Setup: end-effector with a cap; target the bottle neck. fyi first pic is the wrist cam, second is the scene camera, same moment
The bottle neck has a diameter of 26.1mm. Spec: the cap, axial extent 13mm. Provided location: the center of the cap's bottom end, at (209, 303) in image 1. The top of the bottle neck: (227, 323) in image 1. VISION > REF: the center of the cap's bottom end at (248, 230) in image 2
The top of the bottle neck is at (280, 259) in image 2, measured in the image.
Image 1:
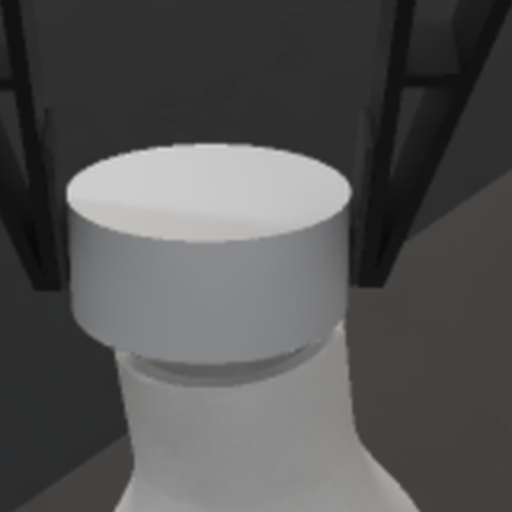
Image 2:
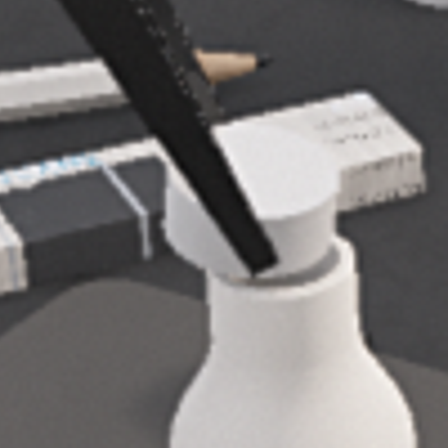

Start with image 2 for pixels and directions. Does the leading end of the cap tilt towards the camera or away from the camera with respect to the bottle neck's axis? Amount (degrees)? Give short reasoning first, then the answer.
If it were straight, the cap would be seen about 61° from end-on
It's seen about 55° from end-on
Its back end leans 61 - 55 = 6° towards the camera, so its leading end points away from the camera
Answer: Away, 6°

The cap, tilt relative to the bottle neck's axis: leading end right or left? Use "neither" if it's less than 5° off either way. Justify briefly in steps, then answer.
Leading end at (248, 230)
10 mm back along its center line: (252, 184)
If it were straight, that would be at (245, 181)
The difference has a component of 7.5 px right
At about 5.8 px/mm, that's 7.5 / 5.8 = 1.3 mm
Its back end leans asin(1.3 / 10) = 7° that way, so its leading end points left
Answer: Left
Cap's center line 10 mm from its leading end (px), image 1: (208, 216)
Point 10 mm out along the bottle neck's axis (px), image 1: (216, 246)
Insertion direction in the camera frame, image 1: [0.12, 0.87, 0.48]
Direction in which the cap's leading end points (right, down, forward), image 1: [0.00, 0.92, 0.38]
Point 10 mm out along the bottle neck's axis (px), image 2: (277, 210)
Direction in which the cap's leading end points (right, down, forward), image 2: [-0.20, 0.81, 0.55]
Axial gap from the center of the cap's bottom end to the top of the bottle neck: 5.9 mm
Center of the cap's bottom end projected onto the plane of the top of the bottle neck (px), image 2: (250, 259)
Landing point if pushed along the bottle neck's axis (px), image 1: (216, 349)

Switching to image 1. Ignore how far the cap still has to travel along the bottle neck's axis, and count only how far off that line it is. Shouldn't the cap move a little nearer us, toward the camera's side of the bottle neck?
No

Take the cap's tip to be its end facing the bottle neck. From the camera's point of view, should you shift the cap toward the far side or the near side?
The far side

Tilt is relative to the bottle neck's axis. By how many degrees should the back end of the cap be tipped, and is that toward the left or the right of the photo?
7°, toward the left.

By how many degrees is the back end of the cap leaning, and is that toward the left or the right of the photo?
7°, toward the right.

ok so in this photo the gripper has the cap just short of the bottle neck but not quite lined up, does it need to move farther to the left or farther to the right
farther to the right
